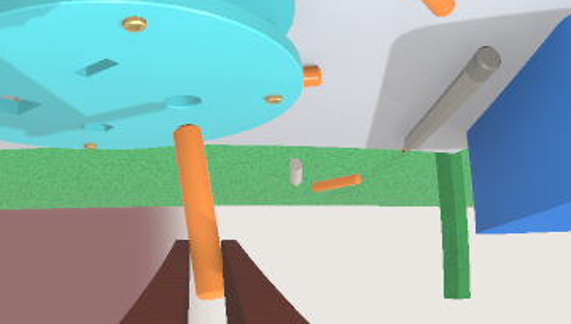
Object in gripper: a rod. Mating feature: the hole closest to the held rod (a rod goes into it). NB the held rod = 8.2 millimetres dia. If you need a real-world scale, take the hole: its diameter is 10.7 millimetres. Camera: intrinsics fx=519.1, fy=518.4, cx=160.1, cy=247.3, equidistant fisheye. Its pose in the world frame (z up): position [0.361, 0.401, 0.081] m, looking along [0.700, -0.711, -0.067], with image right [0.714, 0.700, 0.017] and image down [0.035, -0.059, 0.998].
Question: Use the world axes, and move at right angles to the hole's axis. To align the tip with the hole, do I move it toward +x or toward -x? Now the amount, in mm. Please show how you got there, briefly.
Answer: Move to the right ≈ -1.0 mm, along [0.68, 0.74, 0.00]
Move away from the viewer ≈ 1.7 mm, along [0.74, -0.68, 0.00]
x: -1.0 × 0.68 + 1.7 × 0.74 = 0.6 mm
Final answer: +x, 0.6 mm

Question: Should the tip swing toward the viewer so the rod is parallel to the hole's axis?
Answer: yes

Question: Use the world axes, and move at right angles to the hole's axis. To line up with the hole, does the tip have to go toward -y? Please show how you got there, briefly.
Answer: Move to the right ≈ -1.0 mm, along [0.68, 0.74, 0.00]
Move away from the viewer ≈ 1.7 mm, along [0.74, -0.68, 0.00]
y: -1.0 × 0.74 + 1.7 × -0.68 = -1.9 mm
Final answer: yes

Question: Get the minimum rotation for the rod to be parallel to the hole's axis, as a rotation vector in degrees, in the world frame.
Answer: [11, 2, 0]

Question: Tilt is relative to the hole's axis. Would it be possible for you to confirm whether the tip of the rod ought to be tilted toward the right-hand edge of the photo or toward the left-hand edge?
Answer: It ought to be tilted toward the right-hand edge.

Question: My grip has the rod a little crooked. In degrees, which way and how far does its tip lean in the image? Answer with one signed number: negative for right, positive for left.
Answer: 7°

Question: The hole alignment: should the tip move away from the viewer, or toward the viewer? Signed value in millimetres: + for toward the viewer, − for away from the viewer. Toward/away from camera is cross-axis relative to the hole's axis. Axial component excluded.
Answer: -1.7

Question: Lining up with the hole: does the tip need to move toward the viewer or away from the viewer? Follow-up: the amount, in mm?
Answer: away, 1.7 mm

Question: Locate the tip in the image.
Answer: (186, 128)

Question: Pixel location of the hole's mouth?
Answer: (182, 102)

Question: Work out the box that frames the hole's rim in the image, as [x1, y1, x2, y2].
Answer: [163, 95, 200, 107]

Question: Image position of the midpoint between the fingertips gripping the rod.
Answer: (205, 247)

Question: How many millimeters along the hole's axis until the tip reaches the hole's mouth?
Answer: 8.8 mm

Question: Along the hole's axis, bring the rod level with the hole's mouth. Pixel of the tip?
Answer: (185, 99)
